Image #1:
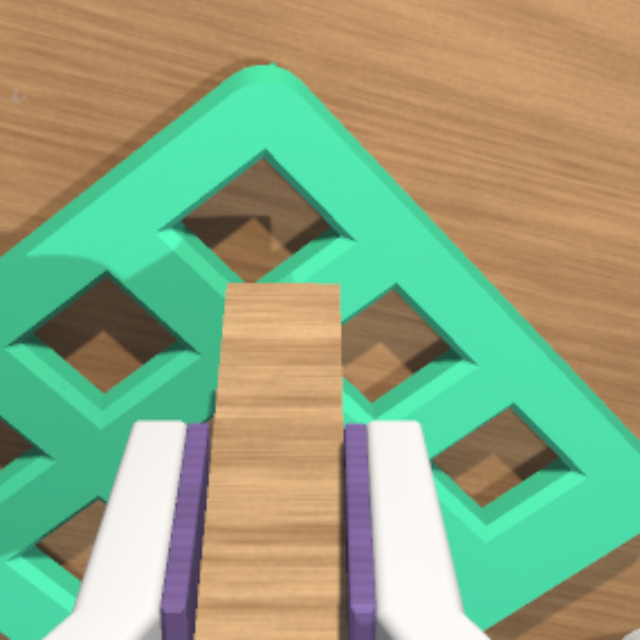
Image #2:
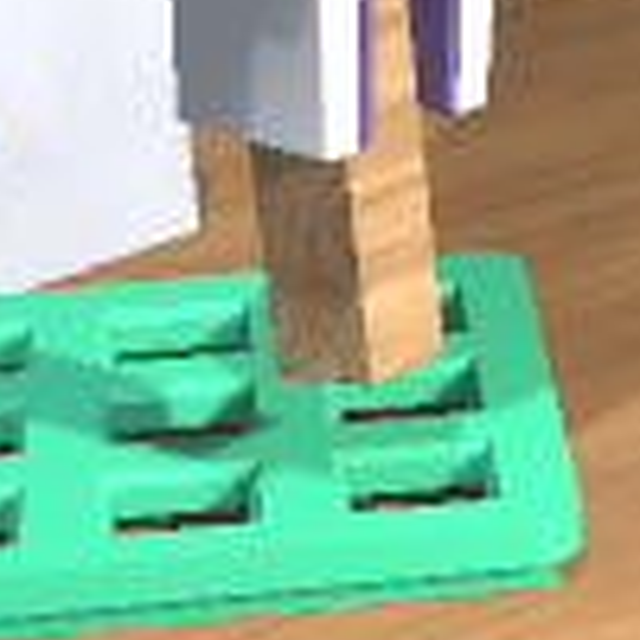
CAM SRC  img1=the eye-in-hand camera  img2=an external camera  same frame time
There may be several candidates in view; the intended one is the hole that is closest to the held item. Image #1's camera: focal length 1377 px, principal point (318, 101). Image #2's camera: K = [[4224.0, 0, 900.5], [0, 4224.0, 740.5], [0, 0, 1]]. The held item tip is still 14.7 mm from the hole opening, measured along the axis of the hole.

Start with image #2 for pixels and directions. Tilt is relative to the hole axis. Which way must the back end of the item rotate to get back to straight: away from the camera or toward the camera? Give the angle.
Toward the camera, 5.6°
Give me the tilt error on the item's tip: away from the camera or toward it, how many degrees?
Toward the camera, 5.6°
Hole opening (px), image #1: (256, 237)
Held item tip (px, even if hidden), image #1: (283, 325)
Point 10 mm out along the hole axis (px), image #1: (259, 277)
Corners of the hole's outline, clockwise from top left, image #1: (170, 233), (263, 162), (342, 241), (250, 308)
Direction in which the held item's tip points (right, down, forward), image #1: [0.00, -0.51, 0.86]
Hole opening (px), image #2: (415, 475)
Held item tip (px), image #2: (360, 366)
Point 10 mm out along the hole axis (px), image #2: (408, 399)
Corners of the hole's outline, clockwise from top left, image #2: (343, 455), (479, 443), (488, 494), (349, 508)
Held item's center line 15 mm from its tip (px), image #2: (347, 246)
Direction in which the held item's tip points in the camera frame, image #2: [0.06, 0.93, 0.36]
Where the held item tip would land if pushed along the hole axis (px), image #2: (371, 477)
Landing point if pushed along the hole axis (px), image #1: (279, 263)
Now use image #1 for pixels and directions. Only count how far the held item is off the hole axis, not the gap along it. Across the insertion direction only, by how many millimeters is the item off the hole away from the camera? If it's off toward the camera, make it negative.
+4 mm
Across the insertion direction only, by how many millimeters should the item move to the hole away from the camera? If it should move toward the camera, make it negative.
-4 mm
